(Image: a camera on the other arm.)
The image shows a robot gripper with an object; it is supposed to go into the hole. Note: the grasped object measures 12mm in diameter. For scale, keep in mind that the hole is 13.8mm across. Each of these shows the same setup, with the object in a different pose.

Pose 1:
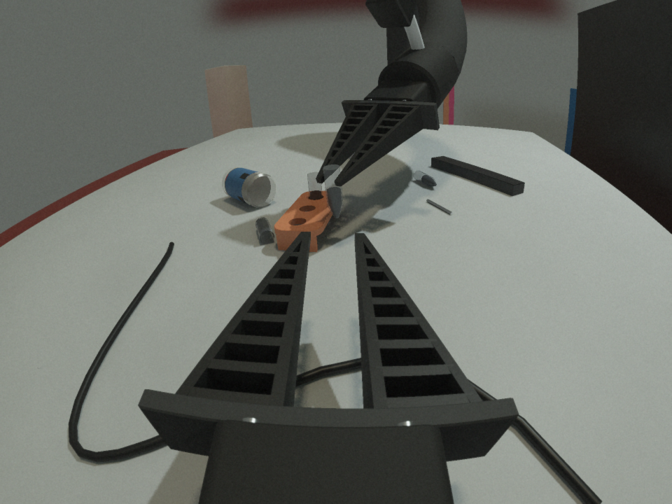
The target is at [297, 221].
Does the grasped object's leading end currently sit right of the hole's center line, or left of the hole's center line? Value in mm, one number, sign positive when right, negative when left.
+30
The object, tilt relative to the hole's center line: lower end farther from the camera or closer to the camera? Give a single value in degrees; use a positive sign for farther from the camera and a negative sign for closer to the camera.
+3
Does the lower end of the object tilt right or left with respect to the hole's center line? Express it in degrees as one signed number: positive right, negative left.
+2
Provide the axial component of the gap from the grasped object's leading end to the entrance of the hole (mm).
2

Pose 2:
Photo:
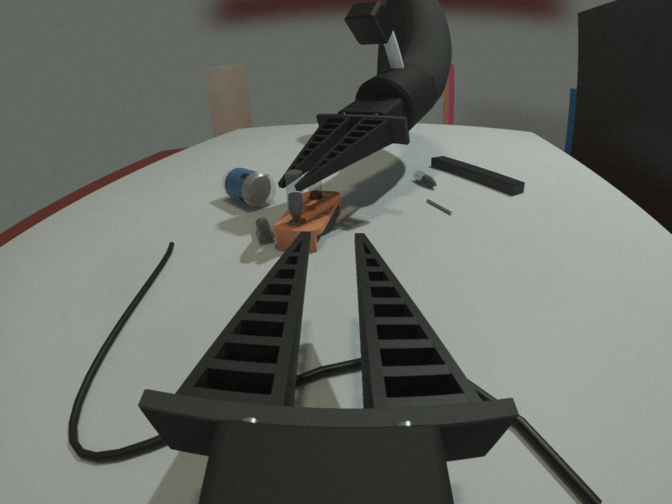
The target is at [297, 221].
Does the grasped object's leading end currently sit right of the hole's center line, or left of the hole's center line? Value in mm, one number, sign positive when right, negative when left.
-1
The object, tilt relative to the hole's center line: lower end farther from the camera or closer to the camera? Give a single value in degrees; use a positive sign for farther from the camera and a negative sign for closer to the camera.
+3
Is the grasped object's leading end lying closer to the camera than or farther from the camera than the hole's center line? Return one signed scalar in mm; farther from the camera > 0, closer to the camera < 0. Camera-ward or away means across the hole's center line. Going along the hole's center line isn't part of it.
-2
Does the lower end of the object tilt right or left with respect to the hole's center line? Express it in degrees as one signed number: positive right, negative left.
-3
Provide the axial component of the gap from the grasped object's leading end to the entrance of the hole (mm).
0
